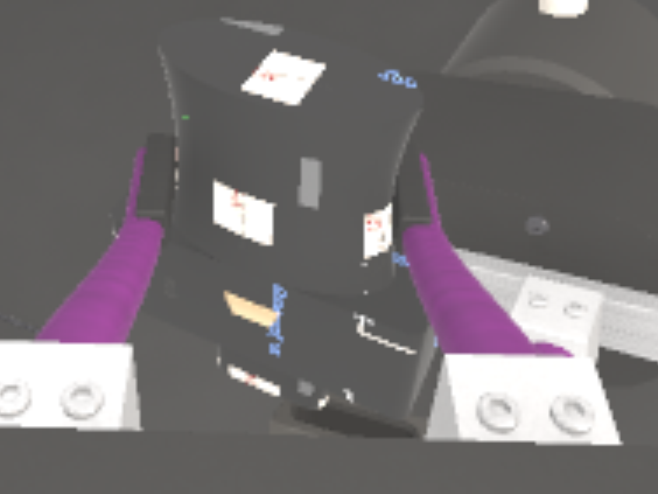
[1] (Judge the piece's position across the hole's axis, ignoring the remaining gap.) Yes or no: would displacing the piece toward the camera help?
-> Yes
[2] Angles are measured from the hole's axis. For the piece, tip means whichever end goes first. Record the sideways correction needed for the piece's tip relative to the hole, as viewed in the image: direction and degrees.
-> Right, 6.4°
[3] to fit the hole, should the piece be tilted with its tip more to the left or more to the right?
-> right
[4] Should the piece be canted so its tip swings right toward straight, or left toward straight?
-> Right
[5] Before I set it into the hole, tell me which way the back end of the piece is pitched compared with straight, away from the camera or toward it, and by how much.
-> Toward the camera by 10.7°
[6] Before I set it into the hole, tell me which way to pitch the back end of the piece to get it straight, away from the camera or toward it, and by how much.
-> Away from the camera by 10.7°
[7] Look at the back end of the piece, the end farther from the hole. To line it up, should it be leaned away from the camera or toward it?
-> Away
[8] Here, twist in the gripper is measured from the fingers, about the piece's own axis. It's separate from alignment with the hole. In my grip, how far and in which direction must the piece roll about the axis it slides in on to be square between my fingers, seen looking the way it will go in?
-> 25.5° counterclockwise
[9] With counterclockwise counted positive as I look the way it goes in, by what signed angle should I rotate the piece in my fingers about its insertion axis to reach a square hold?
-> 25.5°
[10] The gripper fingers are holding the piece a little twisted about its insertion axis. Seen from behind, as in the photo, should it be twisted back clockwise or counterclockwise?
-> Counterclockwise
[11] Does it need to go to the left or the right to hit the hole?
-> right
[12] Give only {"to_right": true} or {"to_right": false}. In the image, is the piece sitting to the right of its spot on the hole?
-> {"to_right": false}
